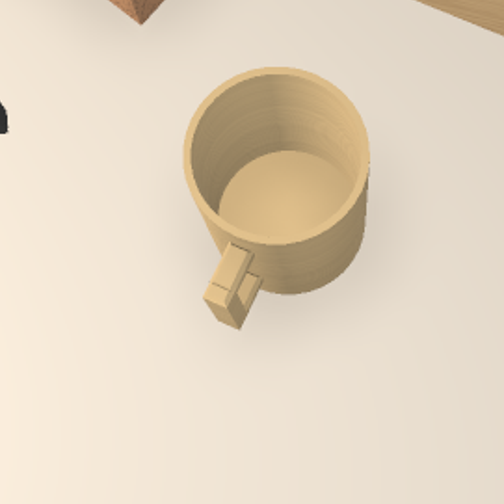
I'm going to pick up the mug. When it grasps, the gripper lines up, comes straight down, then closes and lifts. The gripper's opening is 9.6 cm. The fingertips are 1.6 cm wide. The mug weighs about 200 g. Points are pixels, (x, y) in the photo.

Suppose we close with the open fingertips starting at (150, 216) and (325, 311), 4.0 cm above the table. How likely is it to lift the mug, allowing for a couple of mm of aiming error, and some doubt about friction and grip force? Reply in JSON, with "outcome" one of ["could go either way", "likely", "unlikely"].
{"outcome": "likely"}
